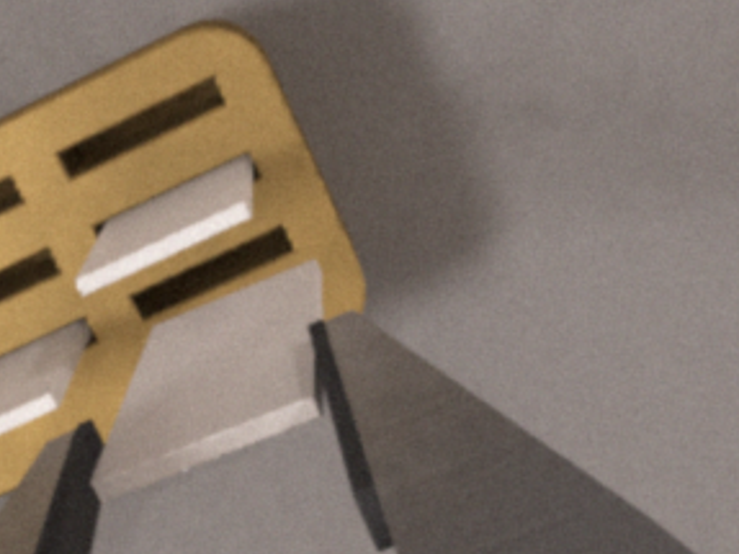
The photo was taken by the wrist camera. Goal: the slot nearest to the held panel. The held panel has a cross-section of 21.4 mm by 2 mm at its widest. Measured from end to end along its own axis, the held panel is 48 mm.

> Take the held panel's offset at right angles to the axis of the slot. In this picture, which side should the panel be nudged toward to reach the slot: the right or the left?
It should be nudged toward the left.
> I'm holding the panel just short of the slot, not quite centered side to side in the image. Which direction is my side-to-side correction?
Leftward.
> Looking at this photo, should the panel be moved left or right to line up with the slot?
It should be moved left.
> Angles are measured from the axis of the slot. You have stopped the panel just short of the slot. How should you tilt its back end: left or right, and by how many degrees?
Right, 3°
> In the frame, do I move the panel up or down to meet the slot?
down
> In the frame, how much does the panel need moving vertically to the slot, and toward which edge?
1.8 mm, toward the bottom edge
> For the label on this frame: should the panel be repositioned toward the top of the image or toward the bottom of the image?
Bottom
